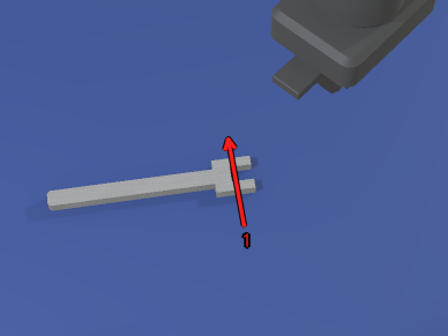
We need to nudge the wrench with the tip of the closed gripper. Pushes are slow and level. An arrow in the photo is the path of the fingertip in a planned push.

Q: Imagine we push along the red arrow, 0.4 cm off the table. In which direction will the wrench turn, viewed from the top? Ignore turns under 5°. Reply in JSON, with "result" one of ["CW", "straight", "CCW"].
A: {"result": "CCW"}
